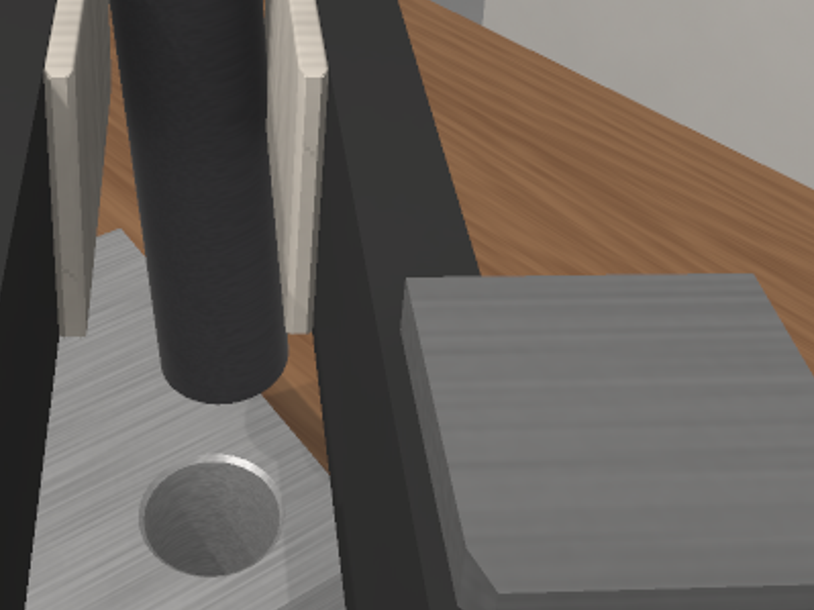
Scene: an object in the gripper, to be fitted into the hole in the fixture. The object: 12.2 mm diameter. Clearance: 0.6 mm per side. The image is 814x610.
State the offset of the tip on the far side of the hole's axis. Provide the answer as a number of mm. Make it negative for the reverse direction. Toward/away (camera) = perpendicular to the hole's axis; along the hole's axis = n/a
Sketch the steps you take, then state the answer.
Tip at (225, 359), hole at (212, 512)
Gap along the axis ≈ 17.0 mm
Pushed straight in, it lands at (225, 484)
Its miss has a component of 28.1 px further from the camera
Scale that way ≈ 8.25 px/mm
Offset = 28.1 / 8.25 = 3.4 mm
Answer: 3.4
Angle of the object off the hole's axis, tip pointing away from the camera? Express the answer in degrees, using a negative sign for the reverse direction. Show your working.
Tip at (225, 359)
30 mm back along its center line: (197, 100)
If it were straight, that would be at (223, 95)
The difference has a component of 3.9 px nearer to the camera
At about 6.54 px/mm, that's 3.9 / 6.54 = 0.6 mm
Its tail end leans asin(0.6 / 30) = 1° that way, so its tip points further from the camera
Answer: 1
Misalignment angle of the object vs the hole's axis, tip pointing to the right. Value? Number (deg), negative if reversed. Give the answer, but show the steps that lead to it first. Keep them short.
Tip at (225, 359)
30 mm back along its center line: (197, 100)
If it were straight, that would be at (223, 95)
The difference has a component of 26.2 px to the left
At about 11.89 px/mm, that's 26.2 / 11.89 = 2.2 mm
Its tail end leans asin(2.2 / 30) = 4° that way, so its tip points to the right
Answer: 4
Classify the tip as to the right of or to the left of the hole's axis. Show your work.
Tip at (225, 359), hole at (212, 512)
Gap along the axis ≈ 17.0 mm
Pushed straight in, it lands at (225, 484)
Its miss has a component of 14.1 px to the right
Scale that way ≈ 9.96 px/mm
Offset = 14.1 / 9.96 = 1.4 mm
Answer: Right
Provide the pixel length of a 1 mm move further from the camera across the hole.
8.4
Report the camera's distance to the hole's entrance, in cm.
13.7 cm
